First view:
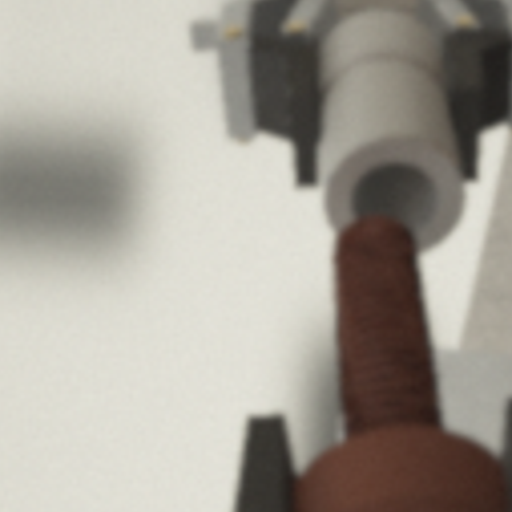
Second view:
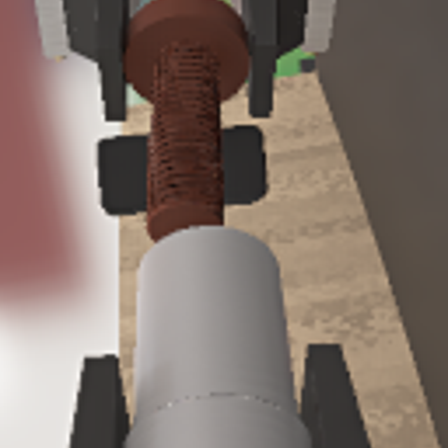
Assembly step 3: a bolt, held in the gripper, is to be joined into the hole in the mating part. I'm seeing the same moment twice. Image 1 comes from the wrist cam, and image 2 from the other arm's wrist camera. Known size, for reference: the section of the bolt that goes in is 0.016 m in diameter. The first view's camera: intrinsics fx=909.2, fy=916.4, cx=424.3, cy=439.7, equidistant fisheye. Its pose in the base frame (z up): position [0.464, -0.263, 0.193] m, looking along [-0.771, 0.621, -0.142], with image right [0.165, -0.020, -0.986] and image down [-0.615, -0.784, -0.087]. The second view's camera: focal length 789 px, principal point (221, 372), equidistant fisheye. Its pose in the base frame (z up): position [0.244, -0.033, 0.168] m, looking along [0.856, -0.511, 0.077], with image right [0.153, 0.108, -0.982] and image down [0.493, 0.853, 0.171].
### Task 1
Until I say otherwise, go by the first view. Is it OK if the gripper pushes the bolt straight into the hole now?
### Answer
Not yet. Swing the bolt's back end 8° towards the camera, pivoting on its tip. Move the bolt 4.5 mm right and 3.0 mm towards the camera. Then guide it straight in.
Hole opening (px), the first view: (394, 201)
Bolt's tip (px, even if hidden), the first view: (374, 247)
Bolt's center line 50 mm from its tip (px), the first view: (398, 479)
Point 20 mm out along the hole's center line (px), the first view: (401, 261)
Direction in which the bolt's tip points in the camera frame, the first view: [-0.11, -0.80, 0.60]
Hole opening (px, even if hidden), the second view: (208, 276)
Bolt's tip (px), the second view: (184, 229)
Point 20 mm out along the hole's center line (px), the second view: (205, 209)
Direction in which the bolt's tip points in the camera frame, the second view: [0.02, 0.87, -0.49]
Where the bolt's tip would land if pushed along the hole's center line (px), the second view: (185, 265)
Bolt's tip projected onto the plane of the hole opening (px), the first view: (372, 217)
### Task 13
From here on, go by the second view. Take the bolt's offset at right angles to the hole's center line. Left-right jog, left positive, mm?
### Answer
-4.3 mm
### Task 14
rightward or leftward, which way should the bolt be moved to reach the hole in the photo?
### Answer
rightward
